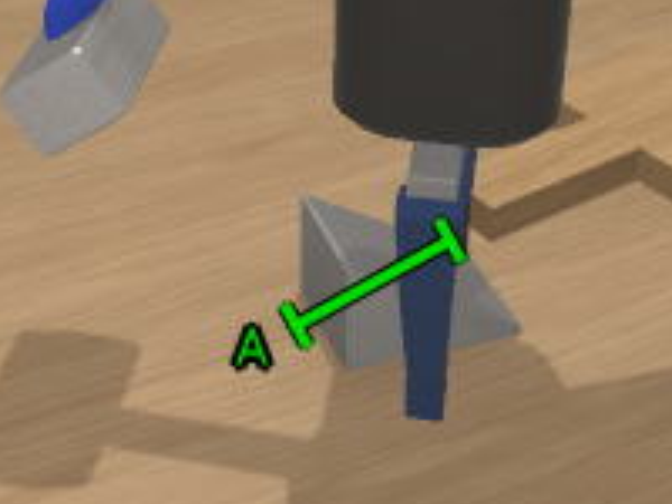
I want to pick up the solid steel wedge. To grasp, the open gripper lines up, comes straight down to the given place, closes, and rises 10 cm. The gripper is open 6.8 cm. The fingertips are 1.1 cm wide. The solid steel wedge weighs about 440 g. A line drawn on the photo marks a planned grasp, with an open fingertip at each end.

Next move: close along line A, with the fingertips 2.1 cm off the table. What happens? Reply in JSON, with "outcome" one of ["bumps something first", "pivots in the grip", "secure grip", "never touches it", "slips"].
{"outcome": "slips"}
